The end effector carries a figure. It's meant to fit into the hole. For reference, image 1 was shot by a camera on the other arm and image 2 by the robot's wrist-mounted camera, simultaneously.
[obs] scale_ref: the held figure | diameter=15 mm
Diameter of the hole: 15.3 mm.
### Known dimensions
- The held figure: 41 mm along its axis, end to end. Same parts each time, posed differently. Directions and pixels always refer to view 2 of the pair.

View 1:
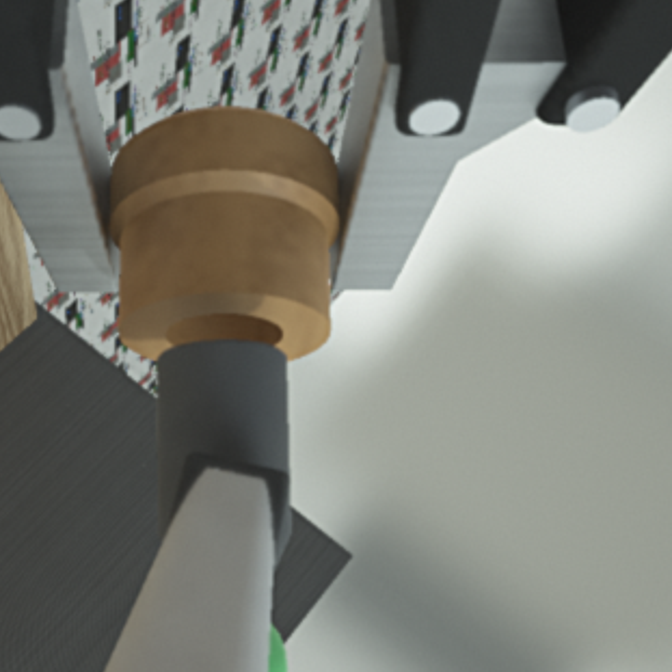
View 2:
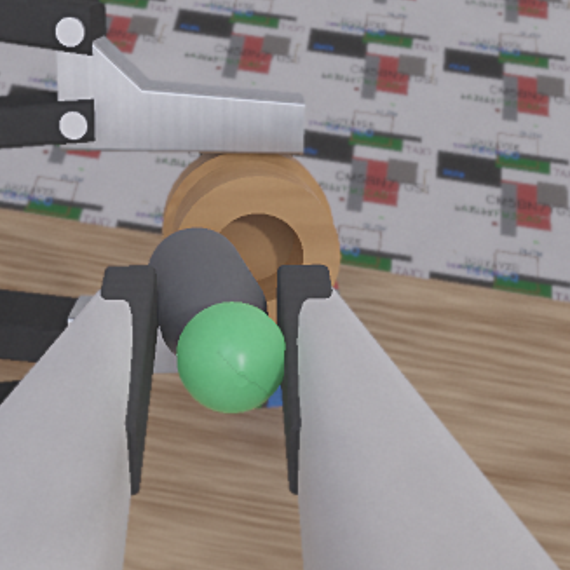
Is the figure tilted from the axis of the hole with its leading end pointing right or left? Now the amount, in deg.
left, 5.3 deg
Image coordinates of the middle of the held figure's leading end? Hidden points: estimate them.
(194, 273)
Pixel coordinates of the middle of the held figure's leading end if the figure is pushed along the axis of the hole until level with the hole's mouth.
(192, 261)

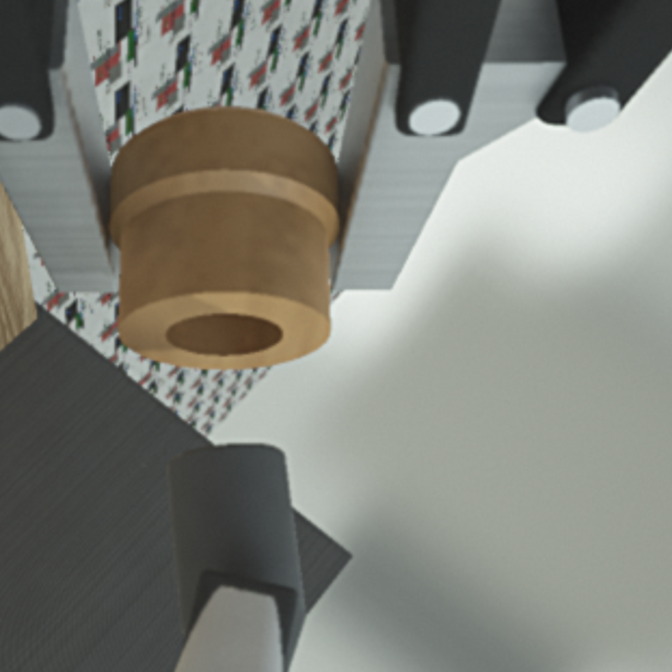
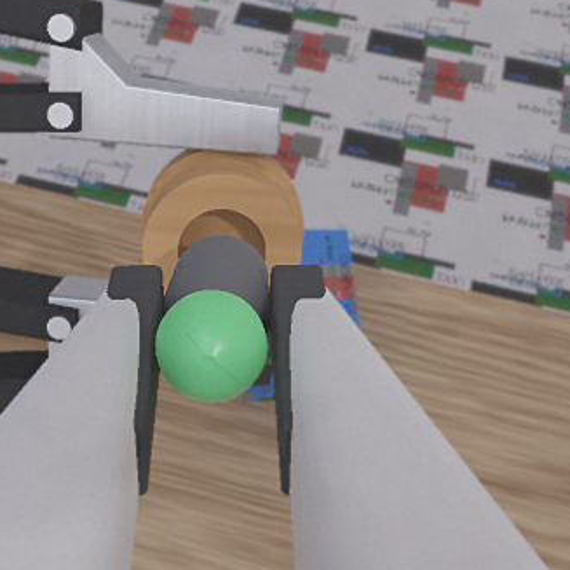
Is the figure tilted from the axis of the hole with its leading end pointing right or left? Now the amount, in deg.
right, 1.6 deg
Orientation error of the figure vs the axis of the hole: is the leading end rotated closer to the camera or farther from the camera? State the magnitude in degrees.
farther, 5.9 deg
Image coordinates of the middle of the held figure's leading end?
(221, 281)
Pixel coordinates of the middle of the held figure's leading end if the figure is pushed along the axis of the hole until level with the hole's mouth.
(222, 251)
